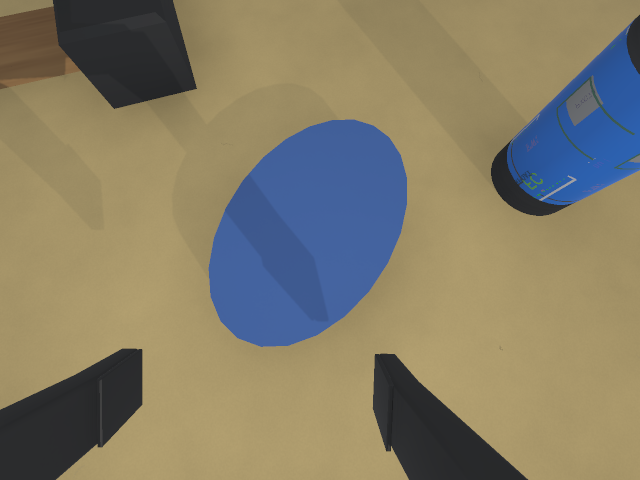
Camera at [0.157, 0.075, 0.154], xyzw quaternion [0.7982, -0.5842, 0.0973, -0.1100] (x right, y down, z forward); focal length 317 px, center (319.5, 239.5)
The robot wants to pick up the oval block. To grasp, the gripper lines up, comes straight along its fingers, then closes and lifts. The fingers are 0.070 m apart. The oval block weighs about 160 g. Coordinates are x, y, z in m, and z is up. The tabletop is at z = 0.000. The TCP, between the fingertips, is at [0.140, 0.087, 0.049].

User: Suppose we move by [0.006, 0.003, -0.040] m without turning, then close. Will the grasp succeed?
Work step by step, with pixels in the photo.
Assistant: Open fingertips: [189, 348] and [352, 352]
Their height above the table: 0.009 m
Way in: clear.
The fingers overlap it by 0.017 m from their tips.
They meet a corner or a slope.
That's too steep for friction to hold.
Answer: No.
